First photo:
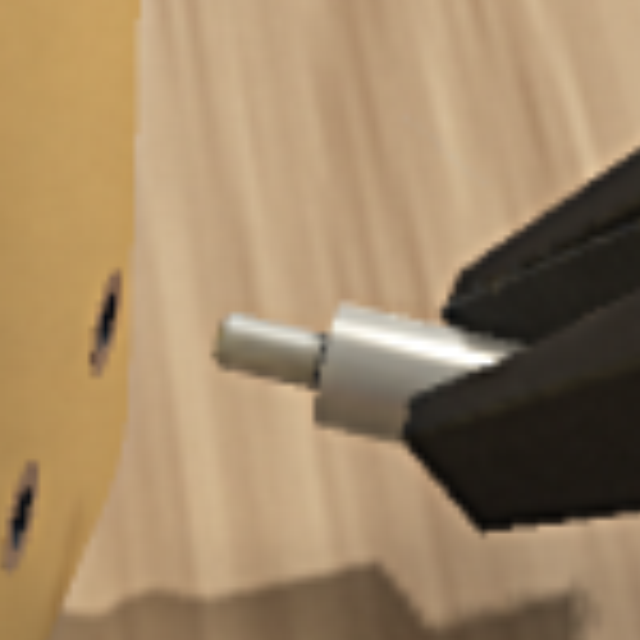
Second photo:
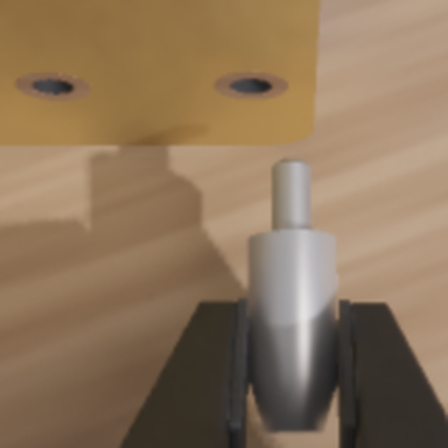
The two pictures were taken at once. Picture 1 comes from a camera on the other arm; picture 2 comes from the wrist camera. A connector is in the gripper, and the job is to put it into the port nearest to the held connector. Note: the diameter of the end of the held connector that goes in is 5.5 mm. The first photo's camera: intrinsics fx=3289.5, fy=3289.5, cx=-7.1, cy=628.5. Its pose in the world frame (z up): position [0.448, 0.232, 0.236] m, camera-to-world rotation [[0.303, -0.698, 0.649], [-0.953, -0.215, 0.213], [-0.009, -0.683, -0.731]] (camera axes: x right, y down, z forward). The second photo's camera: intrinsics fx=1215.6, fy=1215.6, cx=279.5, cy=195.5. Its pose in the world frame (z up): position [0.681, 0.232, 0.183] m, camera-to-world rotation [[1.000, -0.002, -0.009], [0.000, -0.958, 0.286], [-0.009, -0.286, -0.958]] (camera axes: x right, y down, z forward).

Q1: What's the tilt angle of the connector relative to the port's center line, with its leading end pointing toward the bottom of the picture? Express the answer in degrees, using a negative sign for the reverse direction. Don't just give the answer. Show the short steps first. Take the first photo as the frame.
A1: Leading end at (217, 338)
20 mm back along its center line: (419, 385)
If it were straight, that would be at (419, 379)
The difference has a component of 6.2 px toward the bottom of the picture
At about 10.49 px/mm, that's 6.2 / 10.49 = 0.6 mm
Its tail end leans asin(0.6 / 20) = 2° that way, so its leading end points toward the top of the picture
Final answer: -2
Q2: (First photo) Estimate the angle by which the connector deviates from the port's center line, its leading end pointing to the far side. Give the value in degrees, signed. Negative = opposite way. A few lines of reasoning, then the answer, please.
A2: If it were straight, the connector would be seen about 80° from end-on
It's seen about 83° from end-on
Its tail end leans 83 - 80 = 3° to the far side, so its leading end points to the near side
Final answer: -3
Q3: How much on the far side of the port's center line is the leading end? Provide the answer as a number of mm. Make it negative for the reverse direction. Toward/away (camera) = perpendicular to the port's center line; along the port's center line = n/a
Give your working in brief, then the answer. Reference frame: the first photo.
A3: The first photo: leading end at (217, 338), port at (106, 322)
The second photo: leading end at (290, 161), port at (251, 86)
Let g be the gap along the axis, d the offset away from the first photo's camera, and s the offset downward in the first photo
s ≈ -0.6 mm
In the first photo it looks 10.9 mm out along the axis: 0.98 g + 0.2 d = 10.9
In the second photo it looks 5.6 mm across the axis (right is positive): 0.76 d - 0.65 s = 5.6
Solving: g = 9.7 mm, d = 6.9 mm
Final answer: 6.9
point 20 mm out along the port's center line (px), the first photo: (310, 364)
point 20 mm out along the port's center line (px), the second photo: (250, 225)
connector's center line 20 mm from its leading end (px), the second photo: (292, 304)
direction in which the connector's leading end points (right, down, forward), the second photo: [-0.01, -0.97, 0.24]
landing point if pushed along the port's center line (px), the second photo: (290, 96)
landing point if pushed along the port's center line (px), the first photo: (121, 319)
